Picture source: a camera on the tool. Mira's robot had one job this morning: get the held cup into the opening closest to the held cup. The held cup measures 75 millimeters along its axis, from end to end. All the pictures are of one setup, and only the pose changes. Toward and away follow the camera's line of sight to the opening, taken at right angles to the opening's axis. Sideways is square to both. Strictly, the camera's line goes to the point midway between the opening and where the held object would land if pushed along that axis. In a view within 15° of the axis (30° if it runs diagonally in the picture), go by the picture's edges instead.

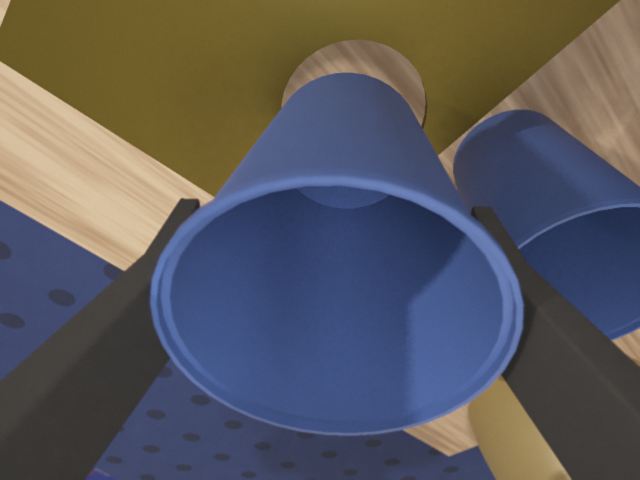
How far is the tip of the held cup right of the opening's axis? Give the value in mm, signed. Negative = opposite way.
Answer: -3.6
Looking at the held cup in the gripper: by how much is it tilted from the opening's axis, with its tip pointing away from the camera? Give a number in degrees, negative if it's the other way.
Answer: 4.2
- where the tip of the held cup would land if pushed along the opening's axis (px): [344, 128]
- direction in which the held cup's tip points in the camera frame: [0.06, -0.60, 0.80]

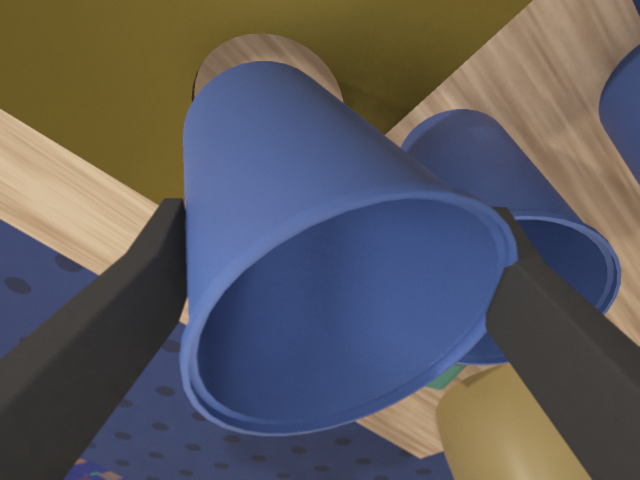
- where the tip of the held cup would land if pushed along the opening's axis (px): [267, 121]
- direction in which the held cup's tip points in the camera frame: [-0.34, -0.63, 0.70]

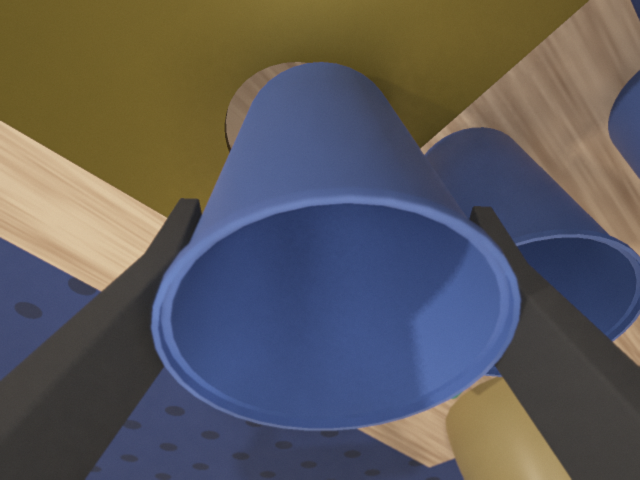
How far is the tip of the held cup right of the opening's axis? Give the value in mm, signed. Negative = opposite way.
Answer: 6.3
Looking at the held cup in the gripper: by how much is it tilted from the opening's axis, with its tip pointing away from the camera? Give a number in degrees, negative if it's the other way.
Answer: 0.0
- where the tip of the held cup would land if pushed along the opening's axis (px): [320, 128]
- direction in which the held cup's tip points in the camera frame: [-0.05, -0.65, 0.76]

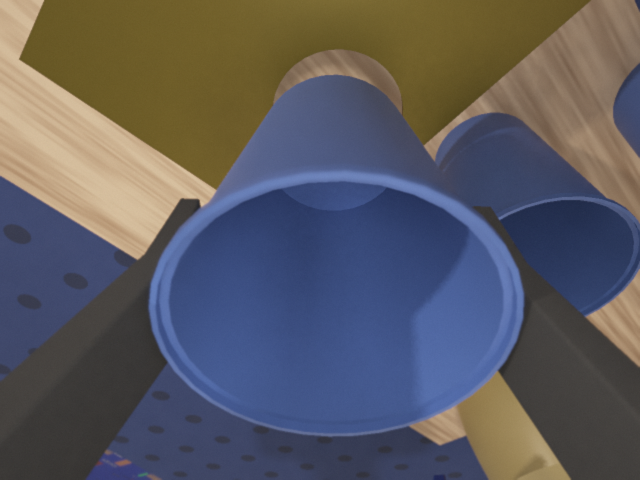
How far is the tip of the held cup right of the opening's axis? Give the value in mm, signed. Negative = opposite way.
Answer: -1.4
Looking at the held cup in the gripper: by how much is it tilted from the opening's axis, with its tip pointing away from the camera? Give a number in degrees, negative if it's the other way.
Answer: 4.4
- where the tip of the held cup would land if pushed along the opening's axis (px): [333, 110]
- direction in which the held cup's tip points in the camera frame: [0.01, -0.59, 0.81]
